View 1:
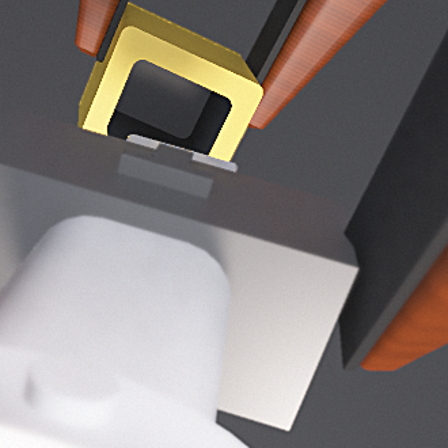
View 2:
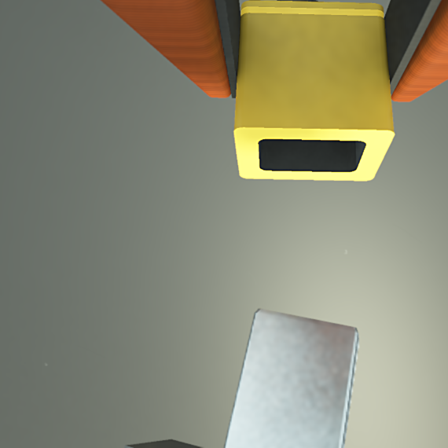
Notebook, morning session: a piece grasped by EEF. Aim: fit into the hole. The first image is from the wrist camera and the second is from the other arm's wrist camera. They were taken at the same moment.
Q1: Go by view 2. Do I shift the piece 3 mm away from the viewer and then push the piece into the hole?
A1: Not yet. That move goes the wrong way. Swing the piece's tail end 11° to the right, pivoting on its tip. Twist it 10° clockwise, as seen from its tail end. Shift the piece 3 mm toward the viewer. Then slide it straight in.
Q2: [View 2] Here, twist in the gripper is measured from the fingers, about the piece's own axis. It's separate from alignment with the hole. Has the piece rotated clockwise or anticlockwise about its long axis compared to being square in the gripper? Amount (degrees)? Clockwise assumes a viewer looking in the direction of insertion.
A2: 13° clockwise
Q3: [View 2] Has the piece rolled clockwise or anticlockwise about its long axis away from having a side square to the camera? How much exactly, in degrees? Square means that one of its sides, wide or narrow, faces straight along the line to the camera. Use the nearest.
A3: 7° anticlockwise
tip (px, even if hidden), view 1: (172, 187)
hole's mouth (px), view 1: (168, 118)
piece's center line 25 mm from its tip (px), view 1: (150, 238)
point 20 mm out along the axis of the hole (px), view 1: (177, 155)
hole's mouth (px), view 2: (310, 156)
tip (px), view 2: (309, 323)
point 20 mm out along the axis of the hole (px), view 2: (311, 273)
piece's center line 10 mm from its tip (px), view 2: (296, 392)
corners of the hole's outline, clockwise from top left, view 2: (257, 138), (368, 140), (355, 172), (259, 170)
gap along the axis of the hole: 27 mm
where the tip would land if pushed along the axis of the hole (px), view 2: (308, 162)
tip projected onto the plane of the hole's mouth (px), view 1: (160, 133)
